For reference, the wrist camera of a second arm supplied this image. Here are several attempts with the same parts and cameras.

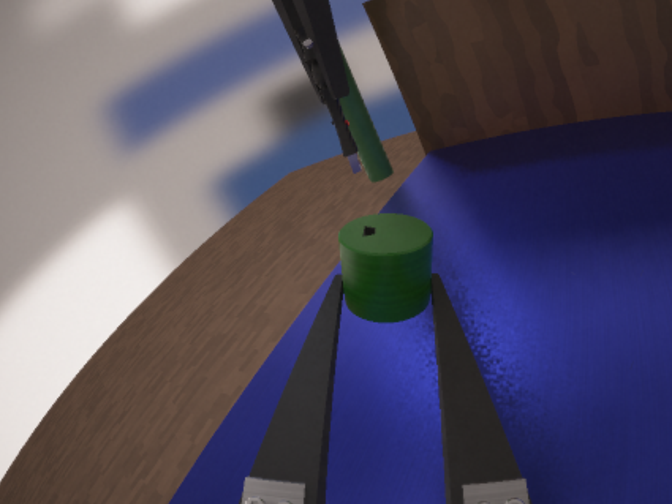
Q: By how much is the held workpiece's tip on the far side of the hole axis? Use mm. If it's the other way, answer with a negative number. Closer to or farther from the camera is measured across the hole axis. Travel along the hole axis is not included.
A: 12
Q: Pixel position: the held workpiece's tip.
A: [357, 170]
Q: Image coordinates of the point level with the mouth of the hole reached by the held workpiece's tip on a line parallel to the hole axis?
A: [360, 218]
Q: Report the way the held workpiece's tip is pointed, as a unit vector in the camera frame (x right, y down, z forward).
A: [0.29, 0.82, 0.49]

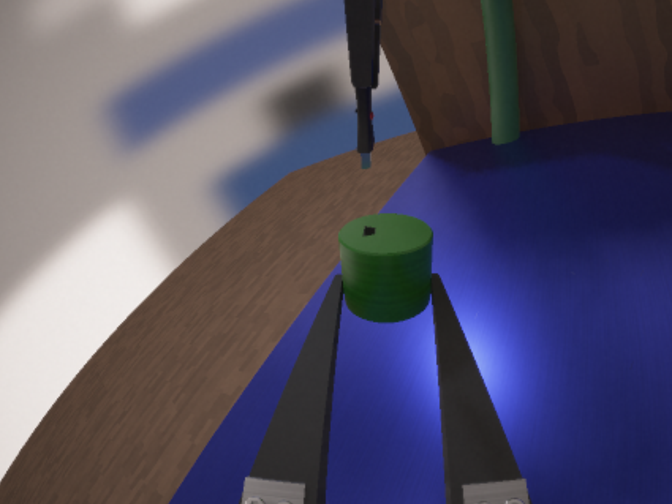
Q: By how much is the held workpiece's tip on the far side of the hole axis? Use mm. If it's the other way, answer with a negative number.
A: 5
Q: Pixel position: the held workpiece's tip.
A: [367, 165]
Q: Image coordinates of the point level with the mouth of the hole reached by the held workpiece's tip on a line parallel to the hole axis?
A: [369, 225]
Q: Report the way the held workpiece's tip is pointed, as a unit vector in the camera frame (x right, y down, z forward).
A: [-0.01, 0.73, 0.68]

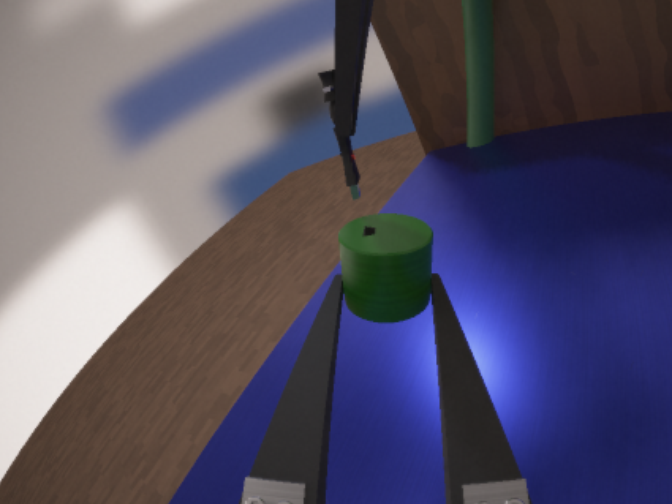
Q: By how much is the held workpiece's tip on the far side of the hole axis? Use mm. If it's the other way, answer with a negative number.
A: 32
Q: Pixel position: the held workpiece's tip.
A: [357, 196]
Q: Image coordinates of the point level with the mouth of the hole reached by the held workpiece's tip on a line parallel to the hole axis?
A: [357, 200]
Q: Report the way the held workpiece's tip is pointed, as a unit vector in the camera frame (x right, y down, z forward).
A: [0.16, 0.83, 0.54]

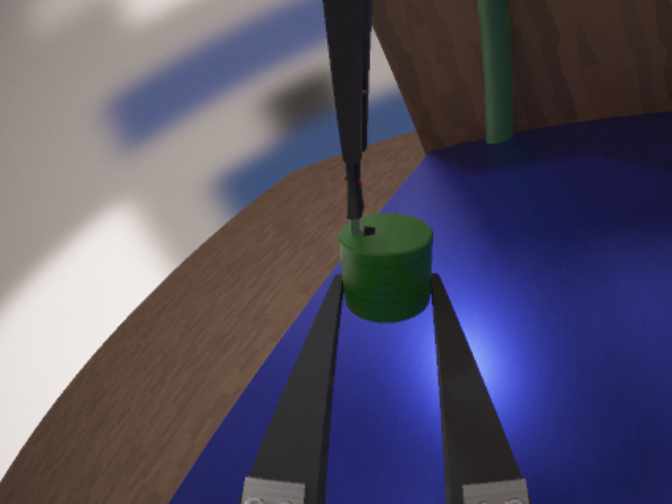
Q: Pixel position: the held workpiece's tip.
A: [357, 230]
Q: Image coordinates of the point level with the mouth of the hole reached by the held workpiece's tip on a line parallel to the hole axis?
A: [357, 231]
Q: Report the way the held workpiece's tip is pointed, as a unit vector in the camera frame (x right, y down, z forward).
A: [0.00, 0.84, 0.55]

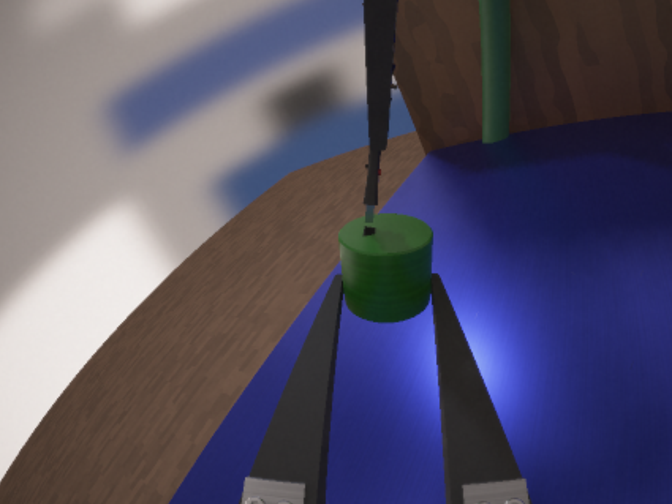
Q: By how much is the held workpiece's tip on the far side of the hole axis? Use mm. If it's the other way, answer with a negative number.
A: 3
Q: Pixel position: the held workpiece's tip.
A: [369, 220]
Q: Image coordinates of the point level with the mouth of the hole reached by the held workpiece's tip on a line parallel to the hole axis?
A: [369, 227]
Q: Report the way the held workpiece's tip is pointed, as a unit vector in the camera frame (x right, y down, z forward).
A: [-0.10, 0.91, 0.41]
